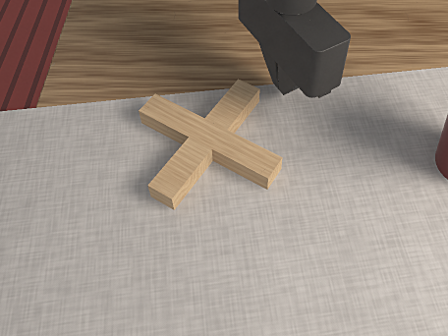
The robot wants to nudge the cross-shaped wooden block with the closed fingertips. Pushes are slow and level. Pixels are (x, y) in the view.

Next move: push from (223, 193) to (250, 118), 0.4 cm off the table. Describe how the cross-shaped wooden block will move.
It slides, and turns counterclockwise by about 50° (seen from above).

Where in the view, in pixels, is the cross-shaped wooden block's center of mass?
(208, 139)

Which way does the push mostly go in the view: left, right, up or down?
up
